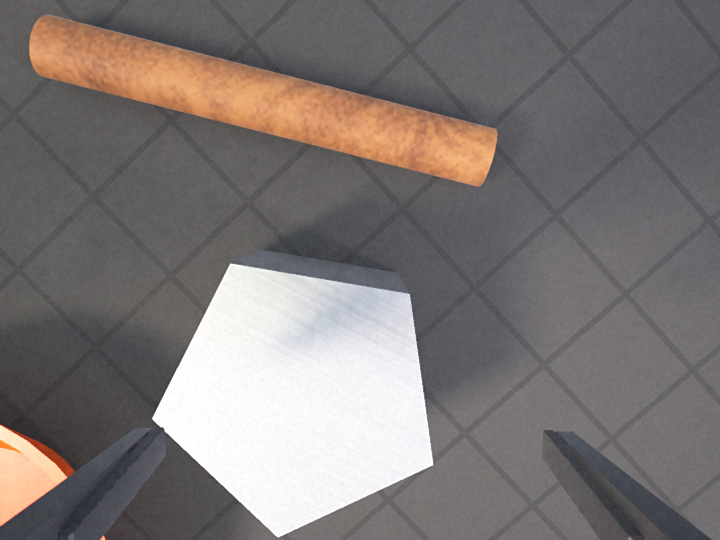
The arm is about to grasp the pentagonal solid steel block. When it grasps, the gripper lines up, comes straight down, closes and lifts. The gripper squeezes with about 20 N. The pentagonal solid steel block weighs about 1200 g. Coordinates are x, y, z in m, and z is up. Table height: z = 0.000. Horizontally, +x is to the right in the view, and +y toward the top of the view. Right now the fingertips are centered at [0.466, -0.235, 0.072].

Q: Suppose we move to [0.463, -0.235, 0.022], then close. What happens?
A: A finger hits the pentagonal solid steel block on the way in.
